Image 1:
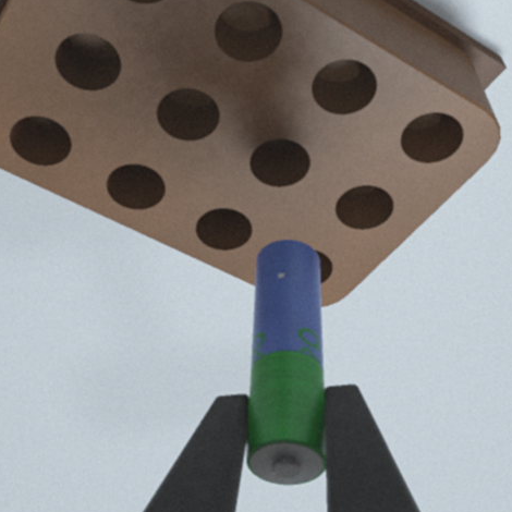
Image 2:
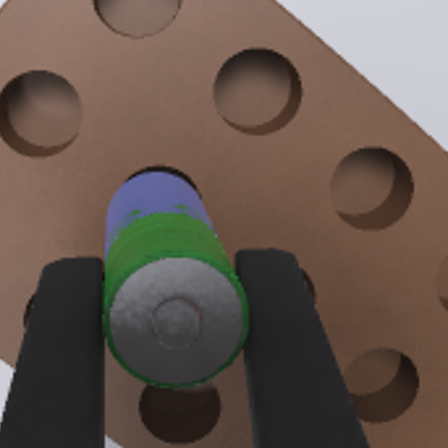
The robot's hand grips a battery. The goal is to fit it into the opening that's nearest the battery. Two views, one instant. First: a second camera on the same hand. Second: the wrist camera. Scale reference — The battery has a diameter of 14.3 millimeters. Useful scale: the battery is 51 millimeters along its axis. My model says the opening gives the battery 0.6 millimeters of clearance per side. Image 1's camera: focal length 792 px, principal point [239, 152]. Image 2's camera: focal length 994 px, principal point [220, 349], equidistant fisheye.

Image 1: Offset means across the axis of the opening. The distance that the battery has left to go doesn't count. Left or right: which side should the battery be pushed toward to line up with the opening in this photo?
left

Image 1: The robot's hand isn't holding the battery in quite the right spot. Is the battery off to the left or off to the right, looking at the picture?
It's off to the right.

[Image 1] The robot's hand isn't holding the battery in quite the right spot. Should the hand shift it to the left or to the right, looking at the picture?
It should shift it to the left.

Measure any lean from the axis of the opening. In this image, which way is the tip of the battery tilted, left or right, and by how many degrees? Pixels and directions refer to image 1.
Right, 2 degrees

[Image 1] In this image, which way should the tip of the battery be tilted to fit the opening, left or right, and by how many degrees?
Left, 2 degrees

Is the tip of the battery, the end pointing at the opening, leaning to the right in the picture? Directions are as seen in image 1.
Yes

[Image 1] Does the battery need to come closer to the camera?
Yes.
